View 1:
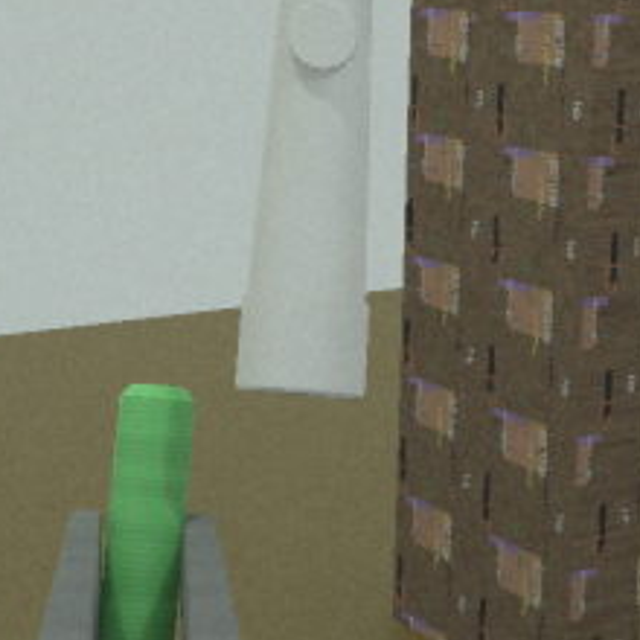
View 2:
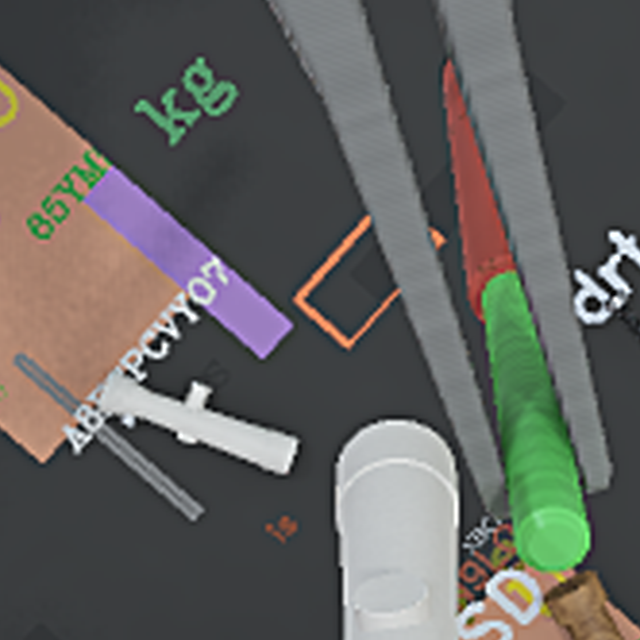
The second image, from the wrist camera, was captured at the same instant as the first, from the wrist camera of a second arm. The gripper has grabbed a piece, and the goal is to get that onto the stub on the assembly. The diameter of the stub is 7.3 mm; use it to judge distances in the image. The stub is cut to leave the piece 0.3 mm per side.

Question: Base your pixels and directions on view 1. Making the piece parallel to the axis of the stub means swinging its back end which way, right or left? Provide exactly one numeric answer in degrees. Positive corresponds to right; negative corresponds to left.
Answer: 0
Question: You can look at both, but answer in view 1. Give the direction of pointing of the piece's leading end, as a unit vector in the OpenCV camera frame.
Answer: [-0.09, 0.98, -0.19]
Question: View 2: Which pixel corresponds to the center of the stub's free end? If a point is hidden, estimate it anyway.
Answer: (553, 546)
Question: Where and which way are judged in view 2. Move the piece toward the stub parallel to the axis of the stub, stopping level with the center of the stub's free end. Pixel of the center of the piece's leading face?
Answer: (396, 471)
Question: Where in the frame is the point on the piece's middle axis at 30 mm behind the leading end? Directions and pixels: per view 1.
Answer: (321, 64)
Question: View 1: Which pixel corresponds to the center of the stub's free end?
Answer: (159, 385)
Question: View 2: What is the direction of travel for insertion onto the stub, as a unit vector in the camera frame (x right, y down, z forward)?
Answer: [-0.01, -0.37, 0.93]
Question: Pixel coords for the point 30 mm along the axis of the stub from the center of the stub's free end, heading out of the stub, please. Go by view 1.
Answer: (186, 83)
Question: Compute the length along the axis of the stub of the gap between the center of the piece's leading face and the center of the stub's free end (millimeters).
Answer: 0.2 mm
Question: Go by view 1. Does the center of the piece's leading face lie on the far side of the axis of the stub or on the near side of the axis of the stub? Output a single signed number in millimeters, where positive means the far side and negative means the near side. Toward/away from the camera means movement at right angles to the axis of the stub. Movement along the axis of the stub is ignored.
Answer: -11.5
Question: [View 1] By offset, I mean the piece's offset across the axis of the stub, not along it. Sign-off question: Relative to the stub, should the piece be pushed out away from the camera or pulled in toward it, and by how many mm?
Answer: Out away from the camera, 11.5 mm
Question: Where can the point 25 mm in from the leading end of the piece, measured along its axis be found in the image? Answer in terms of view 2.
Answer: (400, 612)
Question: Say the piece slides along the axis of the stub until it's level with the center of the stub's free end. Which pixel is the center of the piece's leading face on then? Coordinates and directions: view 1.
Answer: (299, 396)
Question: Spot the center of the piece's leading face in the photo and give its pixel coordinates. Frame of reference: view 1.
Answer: (299, 394)
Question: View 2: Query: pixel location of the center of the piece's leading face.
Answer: (396, 472)
